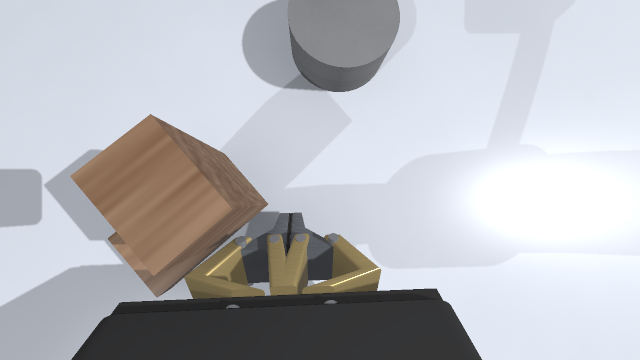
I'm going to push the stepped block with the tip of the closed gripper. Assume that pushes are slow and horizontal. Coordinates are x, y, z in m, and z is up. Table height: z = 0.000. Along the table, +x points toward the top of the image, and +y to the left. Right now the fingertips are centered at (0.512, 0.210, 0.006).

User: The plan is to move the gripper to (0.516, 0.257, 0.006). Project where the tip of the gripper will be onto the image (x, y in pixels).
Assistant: (209, 220)

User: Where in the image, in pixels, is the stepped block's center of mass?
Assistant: (193, 205)

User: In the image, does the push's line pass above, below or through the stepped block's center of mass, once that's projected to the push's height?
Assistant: Below it

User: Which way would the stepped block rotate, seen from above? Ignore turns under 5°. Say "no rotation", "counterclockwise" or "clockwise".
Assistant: clockwise
